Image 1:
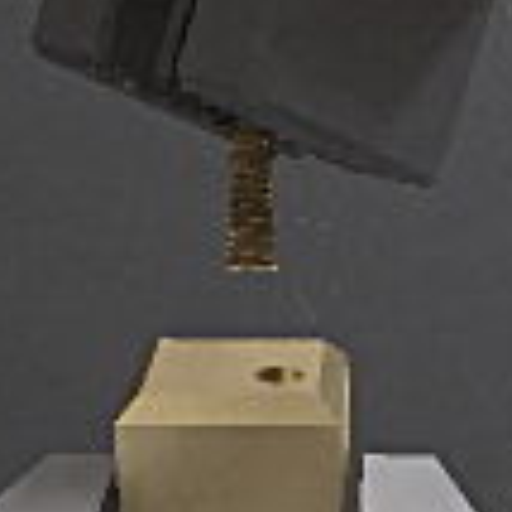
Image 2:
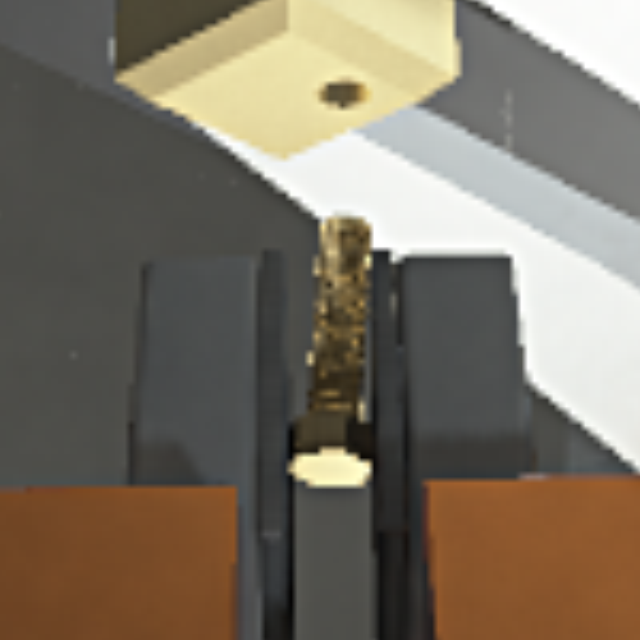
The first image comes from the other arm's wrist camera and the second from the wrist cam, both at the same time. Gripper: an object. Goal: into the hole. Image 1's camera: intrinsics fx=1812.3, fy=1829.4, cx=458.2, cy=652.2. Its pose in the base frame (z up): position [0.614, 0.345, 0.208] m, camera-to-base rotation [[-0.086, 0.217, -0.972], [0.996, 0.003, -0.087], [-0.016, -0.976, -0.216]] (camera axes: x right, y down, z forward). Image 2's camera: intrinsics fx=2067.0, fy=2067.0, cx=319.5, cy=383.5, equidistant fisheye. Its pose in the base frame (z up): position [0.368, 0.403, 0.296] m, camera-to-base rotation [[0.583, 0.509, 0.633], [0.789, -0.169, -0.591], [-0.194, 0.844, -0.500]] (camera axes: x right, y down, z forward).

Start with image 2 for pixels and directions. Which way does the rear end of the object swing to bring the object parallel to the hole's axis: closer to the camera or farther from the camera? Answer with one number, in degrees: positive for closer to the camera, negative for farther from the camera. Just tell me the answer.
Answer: -8
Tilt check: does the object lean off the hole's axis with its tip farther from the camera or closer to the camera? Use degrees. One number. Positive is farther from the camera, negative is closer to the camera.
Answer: +8
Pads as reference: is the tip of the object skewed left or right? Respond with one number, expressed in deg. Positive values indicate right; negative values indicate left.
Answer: +4
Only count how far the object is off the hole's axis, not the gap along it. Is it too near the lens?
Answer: No
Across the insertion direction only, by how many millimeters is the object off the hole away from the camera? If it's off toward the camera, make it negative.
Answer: +2.9 mm
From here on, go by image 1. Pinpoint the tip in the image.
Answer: (250, 268)
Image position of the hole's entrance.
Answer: (279, 374)
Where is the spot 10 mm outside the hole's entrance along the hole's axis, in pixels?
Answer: (275, 260)
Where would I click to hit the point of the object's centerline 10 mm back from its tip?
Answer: (252, 143)
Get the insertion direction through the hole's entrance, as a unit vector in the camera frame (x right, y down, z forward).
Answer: [-0.02, 0.89, 0.46]
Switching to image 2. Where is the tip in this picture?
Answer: (346, 227)
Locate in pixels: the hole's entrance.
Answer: (344, 94)
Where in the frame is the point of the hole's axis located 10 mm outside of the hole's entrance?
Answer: (345, 211)
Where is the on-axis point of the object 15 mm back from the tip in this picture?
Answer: (335, 401)
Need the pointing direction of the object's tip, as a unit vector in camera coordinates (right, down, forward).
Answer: [0.06, -0.88, 0.47]
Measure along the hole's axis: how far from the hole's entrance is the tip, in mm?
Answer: 9.9 mm
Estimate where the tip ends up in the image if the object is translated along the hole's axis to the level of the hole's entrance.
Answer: (345, 111)
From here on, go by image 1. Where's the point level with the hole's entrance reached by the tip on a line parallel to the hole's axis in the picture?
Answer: (255, 383)
